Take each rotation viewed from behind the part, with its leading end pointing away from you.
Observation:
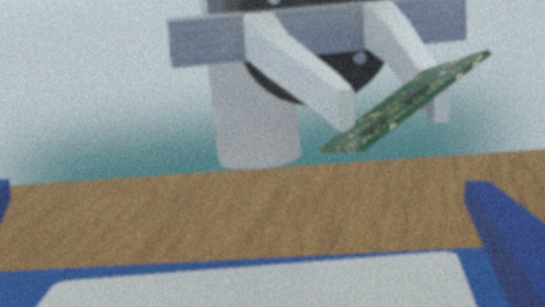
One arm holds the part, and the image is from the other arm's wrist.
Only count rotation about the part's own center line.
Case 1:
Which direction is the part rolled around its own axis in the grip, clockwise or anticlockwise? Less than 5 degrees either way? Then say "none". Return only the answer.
clockwise
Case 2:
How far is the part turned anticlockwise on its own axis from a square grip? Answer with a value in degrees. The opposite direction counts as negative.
-31
